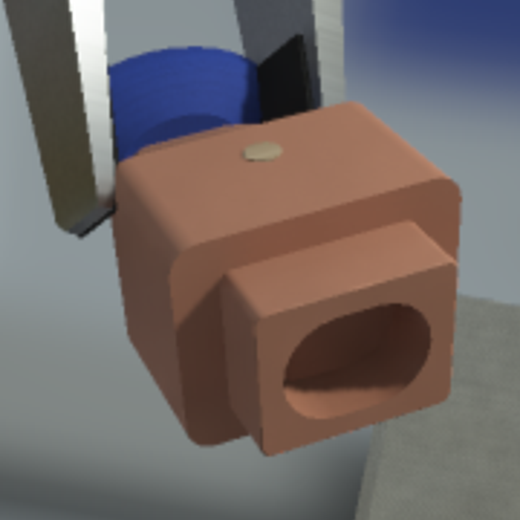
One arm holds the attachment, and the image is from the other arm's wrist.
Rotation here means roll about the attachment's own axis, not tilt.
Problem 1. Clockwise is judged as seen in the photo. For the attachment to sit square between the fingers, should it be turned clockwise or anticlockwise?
Clockwise
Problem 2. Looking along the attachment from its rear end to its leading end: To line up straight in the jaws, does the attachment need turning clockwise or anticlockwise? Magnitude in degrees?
Anticlockwise, 29°
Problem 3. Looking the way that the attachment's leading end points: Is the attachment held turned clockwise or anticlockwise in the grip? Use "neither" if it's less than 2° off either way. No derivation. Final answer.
Clockwise
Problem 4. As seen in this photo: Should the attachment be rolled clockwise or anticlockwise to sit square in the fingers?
Clockwise
